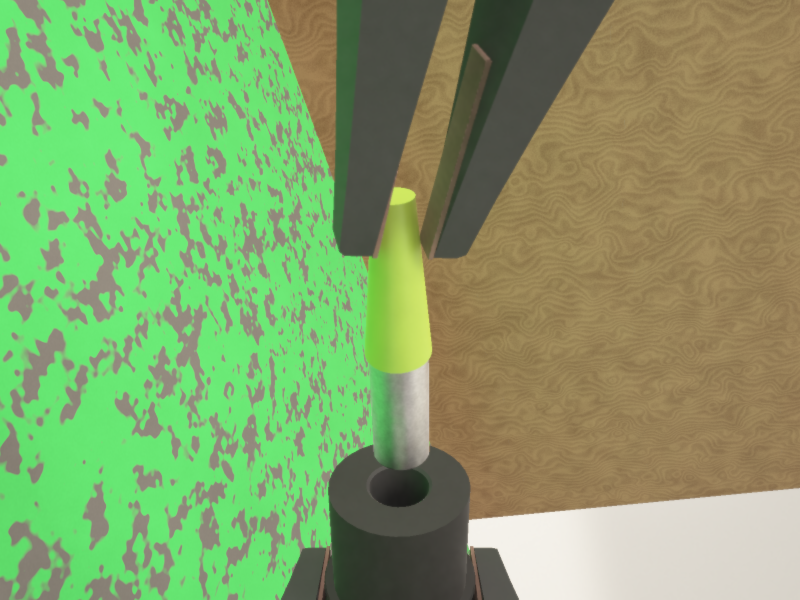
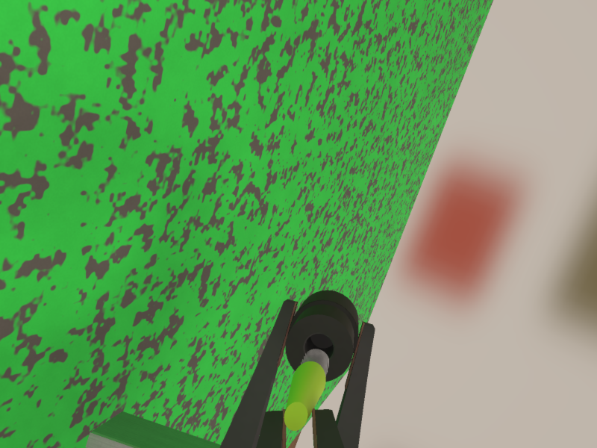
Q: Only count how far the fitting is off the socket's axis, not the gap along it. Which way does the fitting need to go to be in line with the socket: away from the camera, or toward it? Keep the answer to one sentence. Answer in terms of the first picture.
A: It needs to go away from the camera.

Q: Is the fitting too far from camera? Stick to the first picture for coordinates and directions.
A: No

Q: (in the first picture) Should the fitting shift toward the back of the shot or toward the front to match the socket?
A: Toward the back

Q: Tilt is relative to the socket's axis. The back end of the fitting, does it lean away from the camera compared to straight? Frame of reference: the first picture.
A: No

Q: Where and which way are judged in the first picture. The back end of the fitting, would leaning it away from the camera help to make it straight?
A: Yes

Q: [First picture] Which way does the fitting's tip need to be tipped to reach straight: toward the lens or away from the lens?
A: Toward the lens, by 2°.
